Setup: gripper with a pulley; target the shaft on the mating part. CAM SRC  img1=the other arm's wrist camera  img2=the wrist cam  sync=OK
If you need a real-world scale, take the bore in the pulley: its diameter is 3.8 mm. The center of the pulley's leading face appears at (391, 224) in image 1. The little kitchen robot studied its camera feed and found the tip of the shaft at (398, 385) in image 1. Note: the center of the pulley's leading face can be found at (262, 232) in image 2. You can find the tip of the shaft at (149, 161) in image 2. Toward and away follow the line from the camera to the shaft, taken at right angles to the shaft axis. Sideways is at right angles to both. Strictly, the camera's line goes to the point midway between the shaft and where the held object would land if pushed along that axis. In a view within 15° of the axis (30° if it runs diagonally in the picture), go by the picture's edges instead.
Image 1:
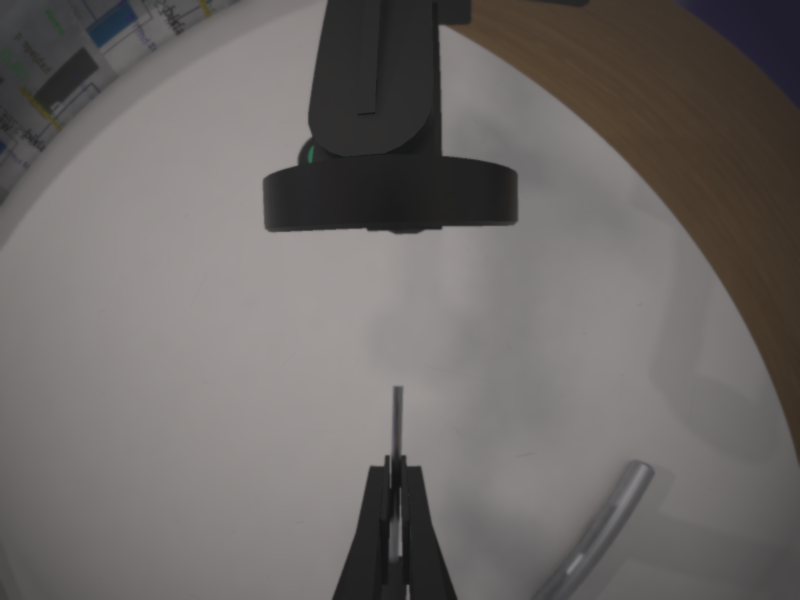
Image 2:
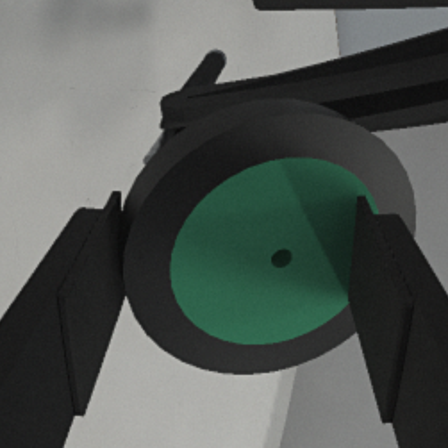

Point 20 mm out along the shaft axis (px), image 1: (399, 316)
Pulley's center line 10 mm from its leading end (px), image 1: (390, 177)
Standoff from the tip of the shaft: 36.7 mm
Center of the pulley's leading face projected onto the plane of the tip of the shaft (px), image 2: (271, 160)
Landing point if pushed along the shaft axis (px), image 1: (386, 402)
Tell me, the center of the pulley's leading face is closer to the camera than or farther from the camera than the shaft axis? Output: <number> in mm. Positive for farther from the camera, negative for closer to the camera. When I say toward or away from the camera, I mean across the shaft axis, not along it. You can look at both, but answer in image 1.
-29.7
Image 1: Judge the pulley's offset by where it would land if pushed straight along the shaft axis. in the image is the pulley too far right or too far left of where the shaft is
too far left
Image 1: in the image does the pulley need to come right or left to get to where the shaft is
right
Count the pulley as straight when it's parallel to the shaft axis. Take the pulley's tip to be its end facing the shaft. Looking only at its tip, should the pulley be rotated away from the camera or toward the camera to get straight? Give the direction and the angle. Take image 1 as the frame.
Toward the camera, 22°
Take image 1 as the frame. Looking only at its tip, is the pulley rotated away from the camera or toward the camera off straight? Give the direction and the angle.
Away from the camera, 22°
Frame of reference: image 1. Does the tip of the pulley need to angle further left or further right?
Further left
